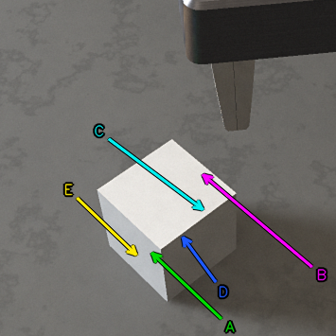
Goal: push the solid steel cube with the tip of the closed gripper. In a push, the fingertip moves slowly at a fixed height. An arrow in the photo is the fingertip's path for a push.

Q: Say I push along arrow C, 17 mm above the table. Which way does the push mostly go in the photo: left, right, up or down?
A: right

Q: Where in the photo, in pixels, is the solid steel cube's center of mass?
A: [169, 220]

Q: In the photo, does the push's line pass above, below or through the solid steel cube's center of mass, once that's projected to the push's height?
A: Above it

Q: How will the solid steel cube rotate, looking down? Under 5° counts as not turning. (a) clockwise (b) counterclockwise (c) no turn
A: a
